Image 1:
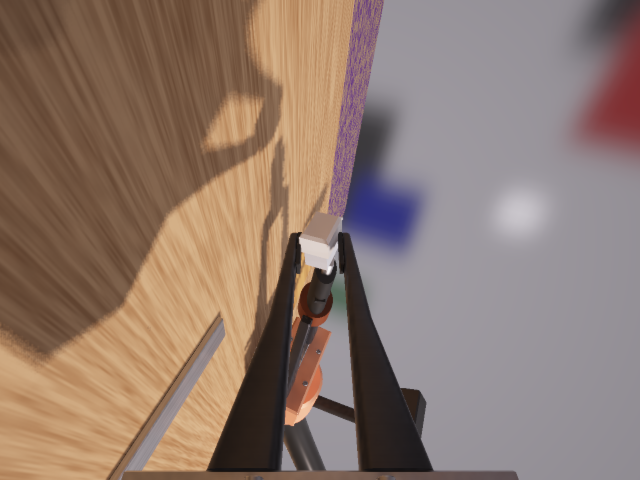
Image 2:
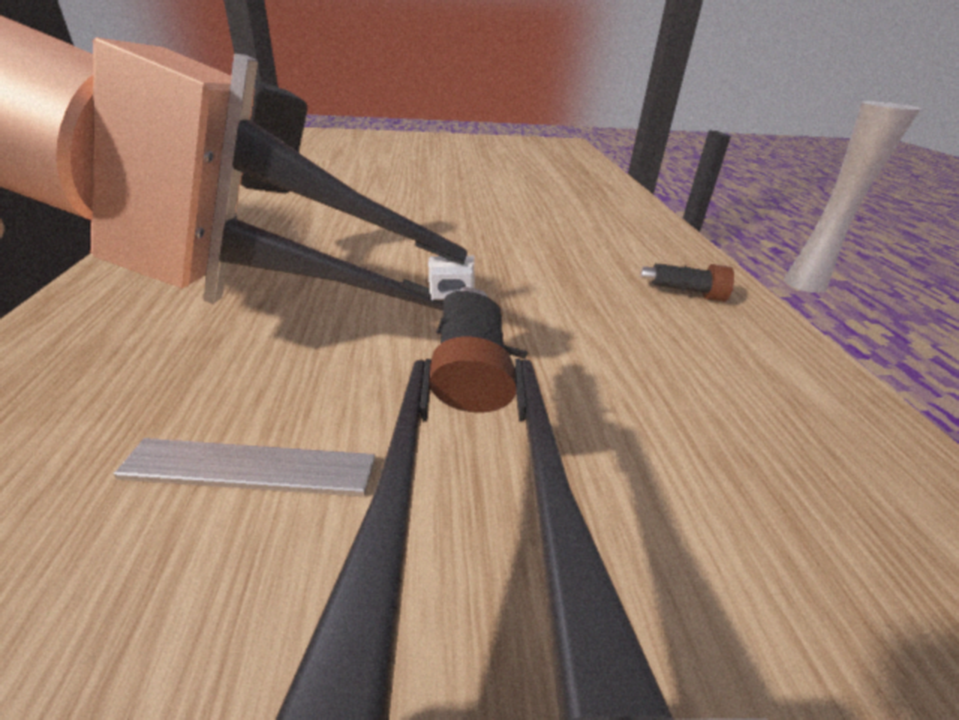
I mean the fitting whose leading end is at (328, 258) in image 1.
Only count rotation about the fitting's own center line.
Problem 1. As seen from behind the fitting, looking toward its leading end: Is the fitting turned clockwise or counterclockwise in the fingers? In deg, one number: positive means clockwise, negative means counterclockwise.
19.0
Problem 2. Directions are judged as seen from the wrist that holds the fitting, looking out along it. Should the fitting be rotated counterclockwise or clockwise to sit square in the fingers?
counterclockwise
